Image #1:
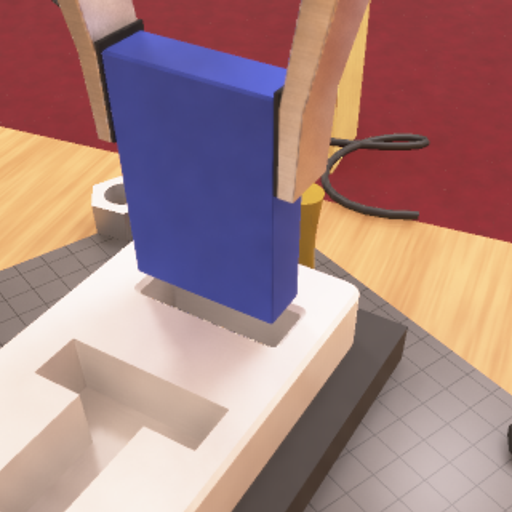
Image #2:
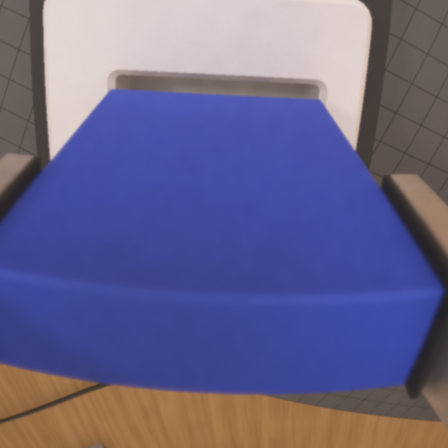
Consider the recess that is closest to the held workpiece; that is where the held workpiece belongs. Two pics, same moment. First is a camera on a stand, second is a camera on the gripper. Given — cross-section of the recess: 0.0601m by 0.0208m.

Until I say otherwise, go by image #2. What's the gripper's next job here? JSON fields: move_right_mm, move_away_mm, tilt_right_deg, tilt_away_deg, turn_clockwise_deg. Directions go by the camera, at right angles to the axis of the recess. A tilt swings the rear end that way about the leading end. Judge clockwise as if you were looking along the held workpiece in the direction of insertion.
{"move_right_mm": 0.4, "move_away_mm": -0.4, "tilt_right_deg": 0, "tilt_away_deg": 0, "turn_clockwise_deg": 0}
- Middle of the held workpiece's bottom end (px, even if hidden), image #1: x=216, y=284
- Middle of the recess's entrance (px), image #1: x=219, y=299
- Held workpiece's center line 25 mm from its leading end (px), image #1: x=212, y=226
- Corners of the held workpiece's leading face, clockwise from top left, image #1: x=140, y=271, x=167, y=248, x=294, y=296, x=271, y=324
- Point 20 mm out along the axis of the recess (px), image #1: x=216, y=256
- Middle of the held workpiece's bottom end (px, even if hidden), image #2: x=213, y=126
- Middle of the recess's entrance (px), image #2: x=215, y=115
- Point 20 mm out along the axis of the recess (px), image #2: x=214, y=141
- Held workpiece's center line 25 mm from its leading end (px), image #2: x=211, y=164
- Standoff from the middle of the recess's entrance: 7.6 mm
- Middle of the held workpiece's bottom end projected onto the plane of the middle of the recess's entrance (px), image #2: x=214, y=117
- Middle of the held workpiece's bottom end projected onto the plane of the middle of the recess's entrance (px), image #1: x=217, y=300

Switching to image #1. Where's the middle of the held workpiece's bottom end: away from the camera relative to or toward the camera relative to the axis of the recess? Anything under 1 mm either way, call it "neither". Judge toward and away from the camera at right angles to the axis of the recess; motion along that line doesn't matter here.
neither

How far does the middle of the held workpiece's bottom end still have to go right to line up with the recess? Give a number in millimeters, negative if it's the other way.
0.6
